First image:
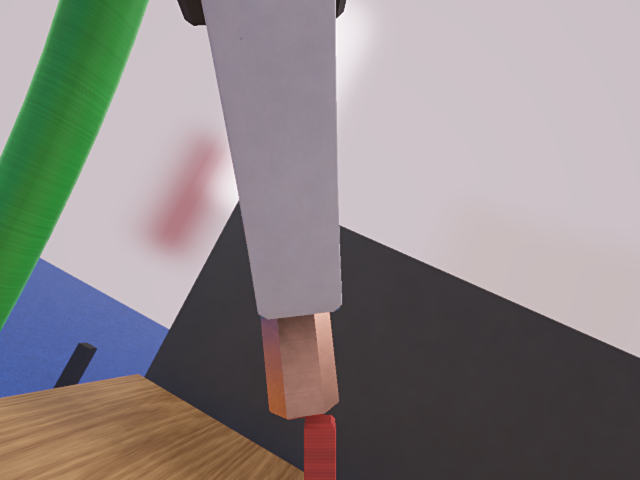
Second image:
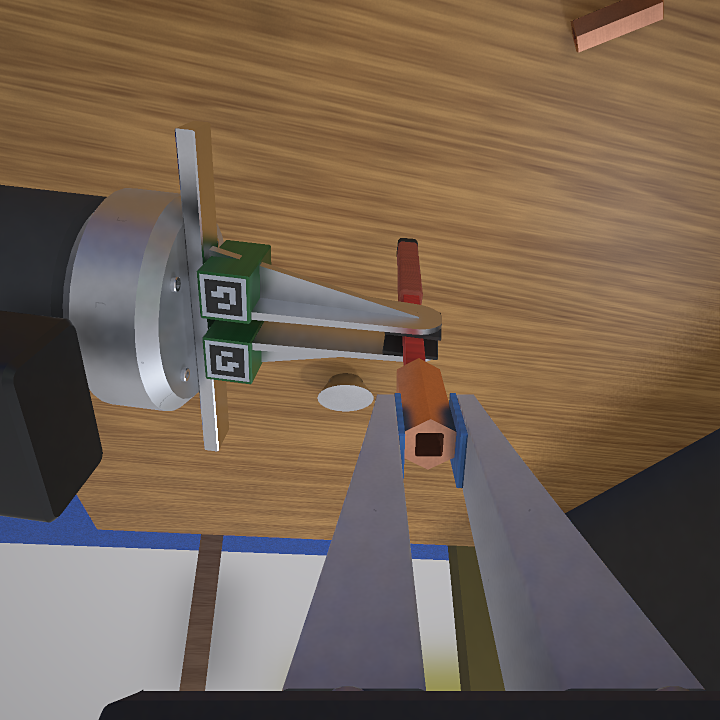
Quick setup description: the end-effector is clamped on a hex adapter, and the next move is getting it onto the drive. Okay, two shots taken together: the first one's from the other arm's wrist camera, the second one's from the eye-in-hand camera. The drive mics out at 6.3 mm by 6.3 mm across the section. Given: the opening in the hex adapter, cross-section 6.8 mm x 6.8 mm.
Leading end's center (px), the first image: (304, 407)
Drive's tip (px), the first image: (319, 419)
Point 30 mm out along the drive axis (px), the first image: (319, 274)
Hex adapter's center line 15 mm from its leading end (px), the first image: (297, 334)
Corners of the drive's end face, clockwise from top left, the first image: (307, 414), (332, 414), (333, 423), (306, 423)
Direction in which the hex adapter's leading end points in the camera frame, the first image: [0.11, 0.99, -0.09]
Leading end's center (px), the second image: (417, 379)
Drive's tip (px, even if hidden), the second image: (415, 384)
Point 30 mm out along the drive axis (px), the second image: (419, 449)
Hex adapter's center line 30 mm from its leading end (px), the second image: (427, 435)
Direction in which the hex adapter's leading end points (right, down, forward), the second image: [0.00, -0.43, 0.90]
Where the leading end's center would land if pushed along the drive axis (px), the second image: (417, 375)
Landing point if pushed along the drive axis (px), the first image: (304, 418)

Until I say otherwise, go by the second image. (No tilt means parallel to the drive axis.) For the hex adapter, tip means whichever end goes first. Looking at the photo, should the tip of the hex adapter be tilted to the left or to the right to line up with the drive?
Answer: To the right.

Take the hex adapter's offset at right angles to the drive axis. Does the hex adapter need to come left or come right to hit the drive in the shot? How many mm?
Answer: Left, 0.8 mm

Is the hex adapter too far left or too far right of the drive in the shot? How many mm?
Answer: Right, 0.8 mm

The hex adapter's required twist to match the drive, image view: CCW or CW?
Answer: CW

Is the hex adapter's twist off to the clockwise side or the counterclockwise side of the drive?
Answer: counterclockwise

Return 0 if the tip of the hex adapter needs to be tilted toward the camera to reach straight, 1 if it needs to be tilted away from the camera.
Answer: 0

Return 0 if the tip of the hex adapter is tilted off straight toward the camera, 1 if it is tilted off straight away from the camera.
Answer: 1

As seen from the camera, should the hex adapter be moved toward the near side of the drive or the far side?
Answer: far

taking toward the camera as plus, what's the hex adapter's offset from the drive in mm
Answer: +3.1 mm
